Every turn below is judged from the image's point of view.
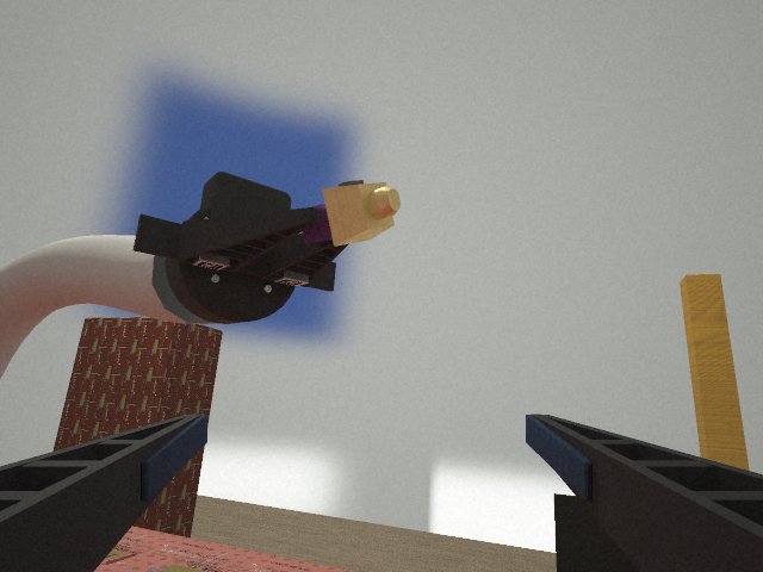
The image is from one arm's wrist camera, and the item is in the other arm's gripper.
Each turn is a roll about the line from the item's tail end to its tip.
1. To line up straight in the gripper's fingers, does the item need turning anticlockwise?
No
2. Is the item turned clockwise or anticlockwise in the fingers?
Anticlockwise
